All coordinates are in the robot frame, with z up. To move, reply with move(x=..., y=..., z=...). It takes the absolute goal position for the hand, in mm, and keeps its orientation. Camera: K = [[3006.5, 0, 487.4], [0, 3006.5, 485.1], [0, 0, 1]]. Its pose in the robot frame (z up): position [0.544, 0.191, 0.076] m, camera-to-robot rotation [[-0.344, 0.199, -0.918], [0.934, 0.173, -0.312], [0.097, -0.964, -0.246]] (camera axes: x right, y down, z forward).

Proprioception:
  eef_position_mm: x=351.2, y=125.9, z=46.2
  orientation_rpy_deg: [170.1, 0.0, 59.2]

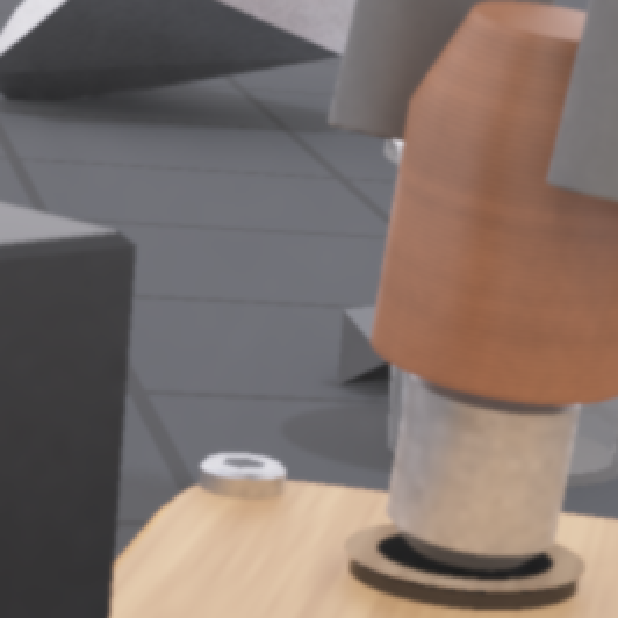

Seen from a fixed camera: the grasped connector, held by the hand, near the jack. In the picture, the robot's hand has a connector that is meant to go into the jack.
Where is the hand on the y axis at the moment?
125.9 mm
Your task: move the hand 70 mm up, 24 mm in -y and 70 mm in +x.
move(x=421.2, y=101.9, z=116.2)
